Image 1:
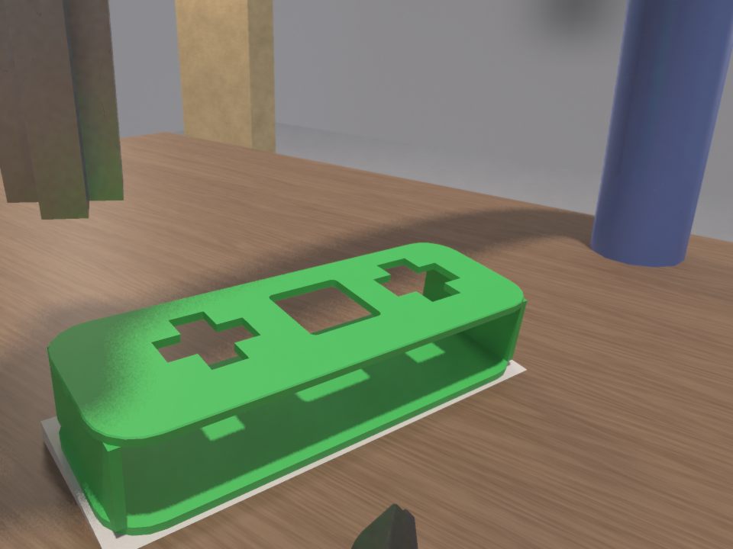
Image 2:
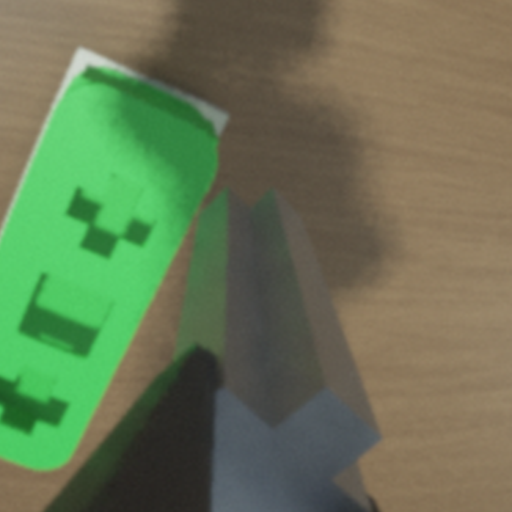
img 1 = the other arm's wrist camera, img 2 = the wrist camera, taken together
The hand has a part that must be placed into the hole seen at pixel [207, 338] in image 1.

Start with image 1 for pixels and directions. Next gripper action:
Swing the part's back end 9.5° away from the viewer, pivoting on its tip. Roll it 19.7° anticlockwise, as seen from its back end. Move the part 36.0 mm to the right and 23.3 mm toward the viewer. Then guide it straight in.

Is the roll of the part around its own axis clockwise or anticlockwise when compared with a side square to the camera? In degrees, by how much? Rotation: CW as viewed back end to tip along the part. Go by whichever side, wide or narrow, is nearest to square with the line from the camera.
6.3° clockwise

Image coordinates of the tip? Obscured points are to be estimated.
[68, 191]

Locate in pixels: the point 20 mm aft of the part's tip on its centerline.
[59, 125]

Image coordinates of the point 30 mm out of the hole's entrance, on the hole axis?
[207, 248]

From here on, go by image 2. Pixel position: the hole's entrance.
[110, 217]

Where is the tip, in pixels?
[249, 235]

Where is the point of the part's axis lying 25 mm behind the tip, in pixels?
[251, 262]

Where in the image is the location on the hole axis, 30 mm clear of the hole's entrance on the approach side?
[106, 254]

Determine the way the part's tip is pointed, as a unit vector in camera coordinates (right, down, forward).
[0.01, -0.16, 0.99]

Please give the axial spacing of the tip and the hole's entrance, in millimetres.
38.6

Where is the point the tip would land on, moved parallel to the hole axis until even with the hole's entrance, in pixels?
[234, 191]

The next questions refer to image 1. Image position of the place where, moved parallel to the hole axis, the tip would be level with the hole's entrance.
[80, 307]

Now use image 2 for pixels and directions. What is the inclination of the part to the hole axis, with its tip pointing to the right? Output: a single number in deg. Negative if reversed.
5.7
